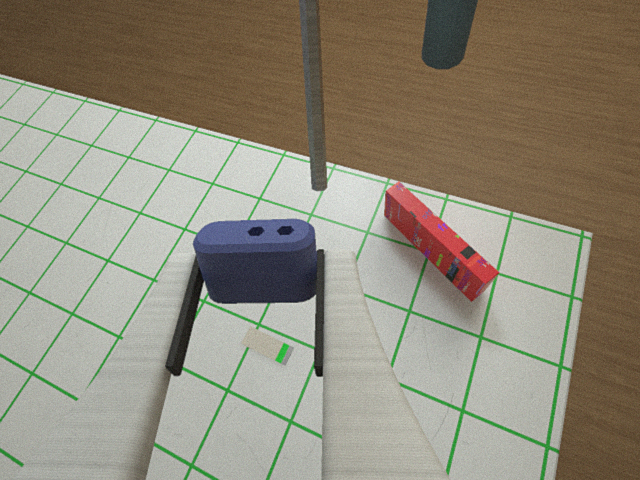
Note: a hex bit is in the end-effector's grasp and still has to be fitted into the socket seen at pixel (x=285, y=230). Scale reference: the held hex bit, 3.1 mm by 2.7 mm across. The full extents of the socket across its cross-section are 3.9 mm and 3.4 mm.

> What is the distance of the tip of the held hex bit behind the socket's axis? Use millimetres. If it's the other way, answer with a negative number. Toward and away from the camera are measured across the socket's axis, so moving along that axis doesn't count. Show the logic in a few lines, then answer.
Tip at (319, 189), socket at (285, 230)
Gap along the axis ≈ 10.7 mm
Pushed straight in, it lands at (322, 234)
Its miss has a component of 8.0 px toward the viewer
Scale that way ≈ 2.76 px/mm
Offset = 8.0 / 2.76 = 2.9 mm
Answer: -2.9
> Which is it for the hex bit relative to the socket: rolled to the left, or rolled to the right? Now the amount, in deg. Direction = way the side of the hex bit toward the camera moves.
Hard to tell from this view: probably between 9° left and 19° right. A closer look or another angle would help.
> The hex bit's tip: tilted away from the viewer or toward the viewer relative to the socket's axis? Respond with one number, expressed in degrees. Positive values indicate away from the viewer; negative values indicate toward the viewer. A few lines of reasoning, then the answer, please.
Tip at (319, 189)
20 mm back along its center line: (313, 77)
If it were straight, that would be at (312, 80)
The difference has a component of 4.5 px away from the viewer
At about 1.61 px/mm, that's 4.5 / 1.61 = 2.8 mm
Its back end leans asin(2.8 / 20) = 8° that way, so its tip points toward the viewer
Answer: -8
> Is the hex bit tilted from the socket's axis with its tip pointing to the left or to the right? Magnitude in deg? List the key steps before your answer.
Tip at (319, 189)
20 mm back along its center line: (313, 77)
If it were straight, that would be at (312, 80)
The difference has a component of 2.5 px to the right
At about 6.09 px/mm, that's 2.5 / 6.09 = 0.4 mm
Its back end leans asin(0.4 / 20) = 1° that way, so its tip points to the left
Answer: Left, 1°
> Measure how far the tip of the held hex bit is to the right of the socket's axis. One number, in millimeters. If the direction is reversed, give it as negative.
7.7
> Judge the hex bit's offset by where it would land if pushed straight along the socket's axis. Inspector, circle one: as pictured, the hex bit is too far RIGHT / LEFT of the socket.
Right
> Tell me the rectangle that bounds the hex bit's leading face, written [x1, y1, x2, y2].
[311, 186, 327, 192]
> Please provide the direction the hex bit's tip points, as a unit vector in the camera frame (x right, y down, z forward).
[0.06, 0.89, 0.46]
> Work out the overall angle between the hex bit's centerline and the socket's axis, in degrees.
8°
